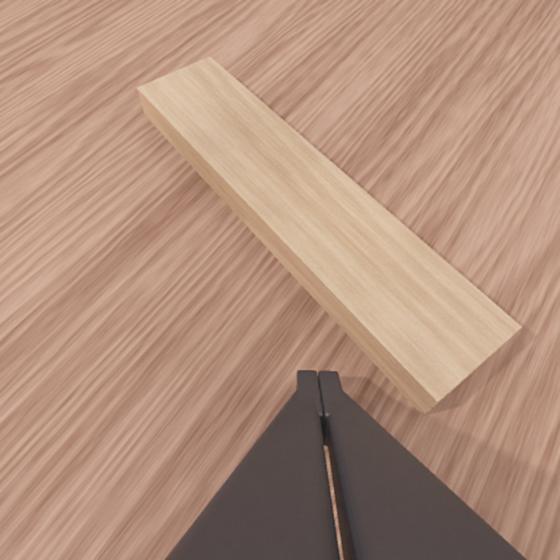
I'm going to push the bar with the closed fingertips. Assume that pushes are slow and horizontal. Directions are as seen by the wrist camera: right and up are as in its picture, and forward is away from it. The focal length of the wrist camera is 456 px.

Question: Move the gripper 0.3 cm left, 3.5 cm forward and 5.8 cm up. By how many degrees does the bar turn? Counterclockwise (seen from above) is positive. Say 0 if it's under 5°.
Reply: 13

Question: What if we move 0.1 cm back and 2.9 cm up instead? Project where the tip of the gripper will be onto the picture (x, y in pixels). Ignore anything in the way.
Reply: (317, 284)
